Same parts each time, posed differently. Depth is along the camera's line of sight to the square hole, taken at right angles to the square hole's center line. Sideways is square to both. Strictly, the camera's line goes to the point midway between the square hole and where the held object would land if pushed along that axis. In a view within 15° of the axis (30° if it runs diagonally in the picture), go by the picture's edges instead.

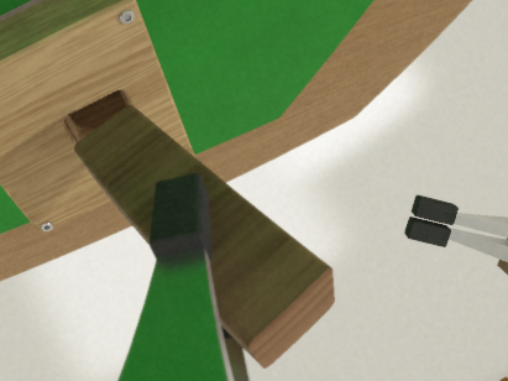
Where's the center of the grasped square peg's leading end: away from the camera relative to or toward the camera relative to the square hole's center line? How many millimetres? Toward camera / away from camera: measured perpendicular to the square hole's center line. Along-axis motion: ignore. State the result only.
6.4 mm toward
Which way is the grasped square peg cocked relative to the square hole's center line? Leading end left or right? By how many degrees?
12.4° left
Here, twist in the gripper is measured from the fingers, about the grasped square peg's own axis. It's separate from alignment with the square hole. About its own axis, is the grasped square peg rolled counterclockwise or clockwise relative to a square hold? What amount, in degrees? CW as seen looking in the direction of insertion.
8.9° counterclockwise
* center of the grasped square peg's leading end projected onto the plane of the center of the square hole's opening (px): (101, 115)

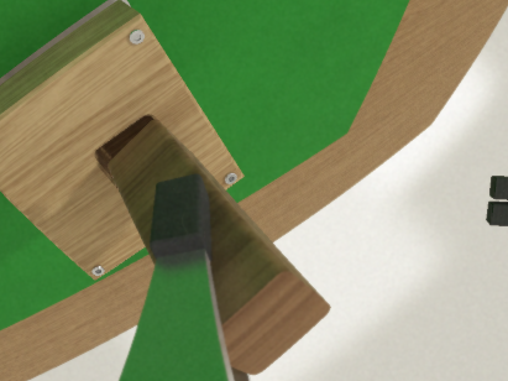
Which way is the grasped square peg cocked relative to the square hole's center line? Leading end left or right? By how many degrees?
2.2° left
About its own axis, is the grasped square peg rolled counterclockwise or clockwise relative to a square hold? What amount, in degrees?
22.5° counterclockwise
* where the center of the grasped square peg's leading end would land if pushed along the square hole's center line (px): (148, 155)
